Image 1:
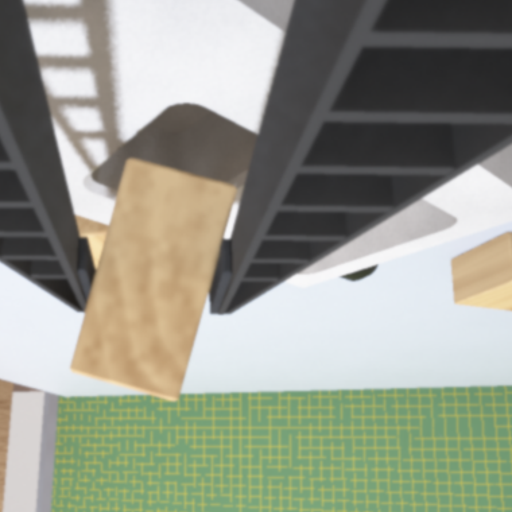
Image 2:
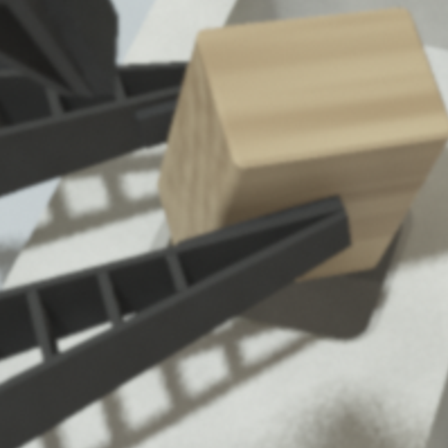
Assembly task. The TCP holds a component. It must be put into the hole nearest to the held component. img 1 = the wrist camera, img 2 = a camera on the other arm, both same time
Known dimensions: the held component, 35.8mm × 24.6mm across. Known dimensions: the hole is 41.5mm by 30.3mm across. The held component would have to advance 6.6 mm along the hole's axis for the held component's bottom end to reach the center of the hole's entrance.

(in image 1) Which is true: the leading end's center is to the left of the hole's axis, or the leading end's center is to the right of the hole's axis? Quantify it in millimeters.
Right, 0.8 mm
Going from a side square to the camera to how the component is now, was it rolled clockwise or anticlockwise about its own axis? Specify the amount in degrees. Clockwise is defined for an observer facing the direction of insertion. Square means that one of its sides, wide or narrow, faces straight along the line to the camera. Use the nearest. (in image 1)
Anticlockwise, 3.3°
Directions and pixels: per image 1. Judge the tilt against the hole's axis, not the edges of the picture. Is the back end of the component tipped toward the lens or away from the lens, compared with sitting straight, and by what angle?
Away from the lens, 12.8°
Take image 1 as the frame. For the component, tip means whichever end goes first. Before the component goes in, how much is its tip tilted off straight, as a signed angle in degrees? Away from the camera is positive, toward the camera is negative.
-12.8°
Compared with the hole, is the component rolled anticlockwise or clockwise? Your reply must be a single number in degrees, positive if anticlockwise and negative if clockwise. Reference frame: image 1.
35.0
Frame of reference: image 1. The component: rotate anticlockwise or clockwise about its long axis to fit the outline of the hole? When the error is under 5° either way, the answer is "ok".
Clockwise
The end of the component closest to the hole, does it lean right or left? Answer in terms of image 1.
It leans right.
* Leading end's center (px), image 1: (181, 193)
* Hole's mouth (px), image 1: (178, 171)
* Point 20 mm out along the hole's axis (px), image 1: (176, 247)
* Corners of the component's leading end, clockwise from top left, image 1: (130, 157), (235, 185), (220, 222), (139, 200)
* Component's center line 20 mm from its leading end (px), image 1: (158, 273)
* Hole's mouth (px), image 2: (276, 247)
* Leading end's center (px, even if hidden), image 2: (267, 224)
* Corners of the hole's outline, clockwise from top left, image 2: (199, 164), (407, 207), (361, 339), (141, 289)
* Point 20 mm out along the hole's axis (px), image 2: (266, 178)
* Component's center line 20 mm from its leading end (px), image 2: (290, 169)
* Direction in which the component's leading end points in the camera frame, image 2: [-0.25, 0.46, 0.85]
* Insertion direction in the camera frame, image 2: [0.04, 0.61, 0.79]
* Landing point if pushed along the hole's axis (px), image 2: (270, 246)
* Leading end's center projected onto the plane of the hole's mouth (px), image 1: (181, 169)
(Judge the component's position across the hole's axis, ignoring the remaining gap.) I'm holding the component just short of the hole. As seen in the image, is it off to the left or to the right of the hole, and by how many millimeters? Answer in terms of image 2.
To the left, 1.1 mm
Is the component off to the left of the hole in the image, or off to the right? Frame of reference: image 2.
It's off to the left.
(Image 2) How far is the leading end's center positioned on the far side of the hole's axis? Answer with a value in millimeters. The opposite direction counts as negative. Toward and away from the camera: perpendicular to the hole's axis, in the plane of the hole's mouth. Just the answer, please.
0.5
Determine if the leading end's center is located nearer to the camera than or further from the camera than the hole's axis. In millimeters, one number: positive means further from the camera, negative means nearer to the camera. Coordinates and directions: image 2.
0.5
